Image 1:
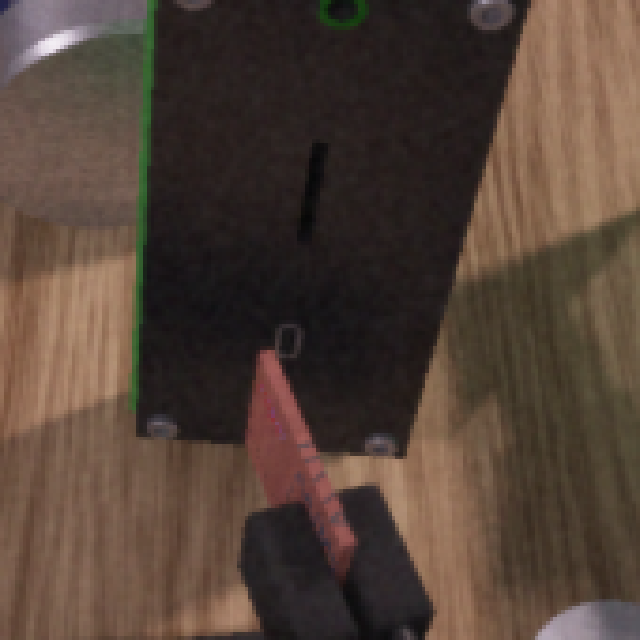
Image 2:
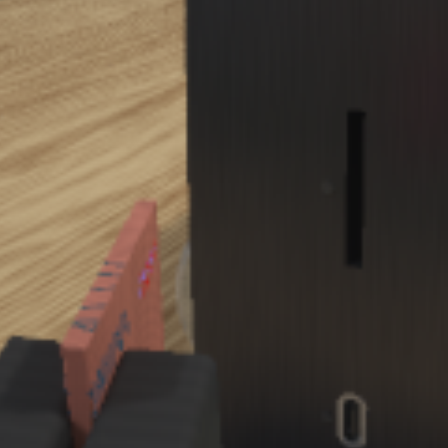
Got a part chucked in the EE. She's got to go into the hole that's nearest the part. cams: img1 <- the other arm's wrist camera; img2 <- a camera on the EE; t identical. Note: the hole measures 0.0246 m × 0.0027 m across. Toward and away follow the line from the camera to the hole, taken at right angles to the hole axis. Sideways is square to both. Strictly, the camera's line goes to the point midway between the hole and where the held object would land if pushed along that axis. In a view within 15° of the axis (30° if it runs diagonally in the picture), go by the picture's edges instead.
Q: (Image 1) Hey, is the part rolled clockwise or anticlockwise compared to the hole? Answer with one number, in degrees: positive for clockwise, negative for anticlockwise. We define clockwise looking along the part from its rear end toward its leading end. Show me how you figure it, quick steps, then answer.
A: Across its leading end, its midline runs from (251, 399) to (264, 396)
Matched to the hole, that would run from (251, 399) to (264, 396)
So it's rolled about 0°
Answer: 0

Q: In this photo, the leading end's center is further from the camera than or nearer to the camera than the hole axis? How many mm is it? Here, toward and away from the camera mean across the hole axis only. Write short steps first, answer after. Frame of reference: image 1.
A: Image 1: leading end at (258, 397), hole at (312, 194)
Image 2: leading end at (152, 296), hole at (354, 191)
Let g be the gap along the axis, d the offset away from image 1's camera, and s the offset to the right in image 1
s ≈ -7.8 mm
In image 1 it looks 30.2 mm out along the axis: 0.73 g + 0.68 d + 0.01 s = 30.2
In image 2 it looks -5.7 mm across the axis (right is positive): 0.74 d + 0.67 s = -5.7
Solving: g = 42.1 mm, d = -0.6 mm
Answer: Nearer, 0.6 mm

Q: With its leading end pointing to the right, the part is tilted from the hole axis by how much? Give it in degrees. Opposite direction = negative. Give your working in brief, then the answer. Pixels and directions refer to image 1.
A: Leading end at (258, 397)
10 mm back along its center line: (281, 453)
If it were straight, that would be at (256, 454)
The difference has a component of 24.9 px to the right
At about 6.98 px/mm, that's 24.9 / 6.98 = 3.6 mm
Its rear end leans asin(3.6 / 10) = 21° that way, so its leading end points to the left
Answer: -21

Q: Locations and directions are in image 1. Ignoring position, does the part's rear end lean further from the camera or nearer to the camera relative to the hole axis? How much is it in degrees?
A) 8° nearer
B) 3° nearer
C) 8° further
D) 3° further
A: D

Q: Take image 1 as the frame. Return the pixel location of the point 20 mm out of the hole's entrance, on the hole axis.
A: (311, 287)

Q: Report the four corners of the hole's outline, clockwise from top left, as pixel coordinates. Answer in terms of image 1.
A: (312, 141), (329, 142), (312, 243), (296, 241)

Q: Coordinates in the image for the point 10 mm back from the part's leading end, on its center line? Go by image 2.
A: (135, 339)

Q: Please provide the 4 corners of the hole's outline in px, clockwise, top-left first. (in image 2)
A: (347, 109), (365, 111), (362, 268), (345, 265)

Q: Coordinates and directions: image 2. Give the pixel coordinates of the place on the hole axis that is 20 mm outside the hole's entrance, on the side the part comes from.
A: (297, 241)

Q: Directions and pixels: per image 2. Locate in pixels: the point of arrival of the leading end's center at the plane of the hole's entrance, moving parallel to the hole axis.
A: (304, 183)

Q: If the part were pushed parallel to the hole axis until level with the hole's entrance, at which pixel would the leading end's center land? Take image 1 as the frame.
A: (264, 190)

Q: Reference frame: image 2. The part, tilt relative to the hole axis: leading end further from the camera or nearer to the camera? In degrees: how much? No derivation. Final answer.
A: Further, 14°

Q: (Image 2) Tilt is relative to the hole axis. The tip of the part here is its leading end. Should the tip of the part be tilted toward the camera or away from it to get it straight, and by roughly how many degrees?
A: Toward the camera, 14°
